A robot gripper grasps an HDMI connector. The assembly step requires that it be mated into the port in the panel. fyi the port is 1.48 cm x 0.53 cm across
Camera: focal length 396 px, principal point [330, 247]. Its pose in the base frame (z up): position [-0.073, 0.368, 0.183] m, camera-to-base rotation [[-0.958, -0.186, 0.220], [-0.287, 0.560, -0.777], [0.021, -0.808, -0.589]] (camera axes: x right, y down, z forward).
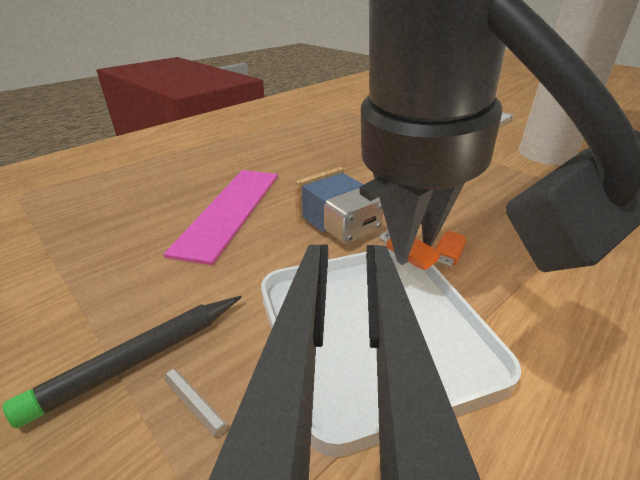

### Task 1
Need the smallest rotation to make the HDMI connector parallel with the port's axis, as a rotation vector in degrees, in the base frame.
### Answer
[0, 1, -2]
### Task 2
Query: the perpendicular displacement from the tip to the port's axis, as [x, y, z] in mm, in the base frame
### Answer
[-1.8, -2.5, -0.6]
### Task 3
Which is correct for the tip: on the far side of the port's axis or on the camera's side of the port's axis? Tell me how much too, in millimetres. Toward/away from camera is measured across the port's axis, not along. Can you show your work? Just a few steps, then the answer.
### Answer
Tip at [385, 233], port at [369, 220]
Gap along the axis ≈ 20.8 mm
Pushed straight in, it lands at [366, 221]
Its miss has a component of 2.1 px towards the camera
Scale that way ≈ 0.78 px/mm
Offset = 2.1 / 0.78 = 2.7 mm
So: 2.7 mm to the camera's side
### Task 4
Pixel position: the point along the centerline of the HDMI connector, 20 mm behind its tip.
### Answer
[406, 246]
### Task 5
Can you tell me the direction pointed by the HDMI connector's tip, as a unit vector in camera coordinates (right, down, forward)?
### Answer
[-0.64, -0.48, 0.60]
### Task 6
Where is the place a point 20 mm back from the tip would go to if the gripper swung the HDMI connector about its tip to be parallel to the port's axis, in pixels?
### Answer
[405, 246]
